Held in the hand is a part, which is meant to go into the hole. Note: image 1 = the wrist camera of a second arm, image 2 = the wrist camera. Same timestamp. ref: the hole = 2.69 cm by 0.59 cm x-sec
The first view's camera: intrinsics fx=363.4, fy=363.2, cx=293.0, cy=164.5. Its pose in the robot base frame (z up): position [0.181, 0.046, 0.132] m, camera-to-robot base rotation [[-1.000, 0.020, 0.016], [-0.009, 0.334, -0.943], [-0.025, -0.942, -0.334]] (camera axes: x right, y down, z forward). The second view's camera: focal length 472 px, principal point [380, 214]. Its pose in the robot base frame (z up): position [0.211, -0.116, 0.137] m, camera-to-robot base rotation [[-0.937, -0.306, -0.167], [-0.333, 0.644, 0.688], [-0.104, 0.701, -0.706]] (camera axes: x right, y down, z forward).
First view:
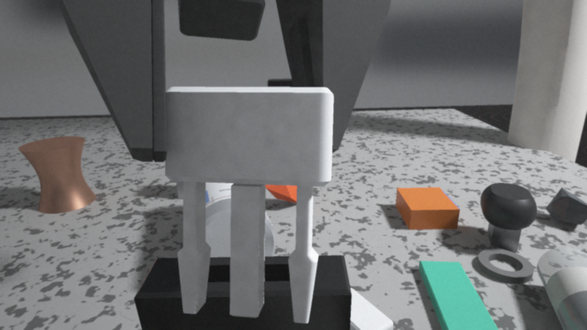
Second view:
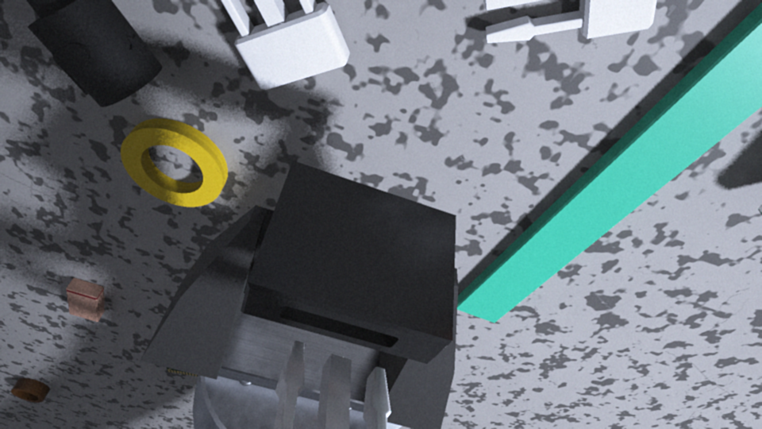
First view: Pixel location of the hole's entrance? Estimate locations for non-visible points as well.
[240, 272]

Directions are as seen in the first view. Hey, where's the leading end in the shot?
[247, 311]

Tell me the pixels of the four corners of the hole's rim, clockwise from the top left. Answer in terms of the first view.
[185, 265], [299, 263], [299, 280], [178, 282]

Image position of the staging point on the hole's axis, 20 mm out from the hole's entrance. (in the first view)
[232, 195]

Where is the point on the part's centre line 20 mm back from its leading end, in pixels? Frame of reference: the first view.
[248, 208]

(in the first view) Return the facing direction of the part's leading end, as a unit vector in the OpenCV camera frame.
[-0.02, 1.00, 0.08]

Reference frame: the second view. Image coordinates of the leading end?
[337, 362]

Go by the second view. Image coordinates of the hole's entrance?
[339, 327]

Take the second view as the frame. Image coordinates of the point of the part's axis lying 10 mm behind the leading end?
[334, 397]

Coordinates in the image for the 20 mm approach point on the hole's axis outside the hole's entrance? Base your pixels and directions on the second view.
[320, 419]

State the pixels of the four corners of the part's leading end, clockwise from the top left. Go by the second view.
[295, 340], [385, 369], [375, 382], [286, 354]

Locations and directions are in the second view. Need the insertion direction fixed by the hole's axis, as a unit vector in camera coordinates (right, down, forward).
[0.13, -0.74, 0.66]

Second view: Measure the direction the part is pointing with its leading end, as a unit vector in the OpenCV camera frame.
[-0.03, -0.52, 0.85]

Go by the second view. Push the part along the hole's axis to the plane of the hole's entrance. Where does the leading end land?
[338, 354]

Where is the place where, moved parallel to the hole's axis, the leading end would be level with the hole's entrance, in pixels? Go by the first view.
[248, 319]

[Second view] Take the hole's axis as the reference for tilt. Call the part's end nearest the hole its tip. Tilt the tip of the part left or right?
Right

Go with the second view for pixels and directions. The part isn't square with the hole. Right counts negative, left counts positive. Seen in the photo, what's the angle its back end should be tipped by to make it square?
6°

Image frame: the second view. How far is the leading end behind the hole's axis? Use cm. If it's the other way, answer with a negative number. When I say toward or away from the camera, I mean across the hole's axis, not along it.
1.39

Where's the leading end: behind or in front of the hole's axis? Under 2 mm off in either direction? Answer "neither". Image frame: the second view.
Behind

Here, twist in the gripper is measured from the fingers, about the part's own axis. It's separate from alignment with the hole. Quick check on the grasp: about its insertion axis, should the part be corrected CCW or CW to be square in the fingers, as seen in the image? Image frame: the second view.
CCW

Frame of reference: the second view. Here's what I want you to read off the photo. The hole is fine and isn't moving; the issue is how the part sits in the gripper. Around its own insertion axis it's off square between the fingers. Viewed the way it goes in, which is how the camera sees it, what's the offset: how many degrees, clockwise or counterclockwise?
28 degrees clockwise

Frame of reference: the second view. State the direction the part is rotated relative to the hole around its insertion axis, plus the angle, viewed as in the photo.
clockwise, 7°

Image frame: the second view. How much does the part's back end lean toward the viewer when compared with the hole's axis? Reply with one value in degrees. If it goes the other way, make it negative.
18

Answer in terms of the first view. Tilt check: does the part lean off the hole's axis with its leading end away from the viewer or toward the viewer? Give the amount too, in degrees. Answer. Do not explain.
18 degrees toward

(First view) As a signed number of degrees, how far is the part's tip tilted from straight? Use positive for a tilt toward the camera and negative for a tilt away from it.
+18°

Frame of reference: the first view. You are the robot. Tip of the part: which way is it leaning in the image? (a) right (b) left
b

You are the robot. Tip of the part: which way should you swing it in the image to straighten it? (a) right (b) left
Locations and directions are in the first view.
a
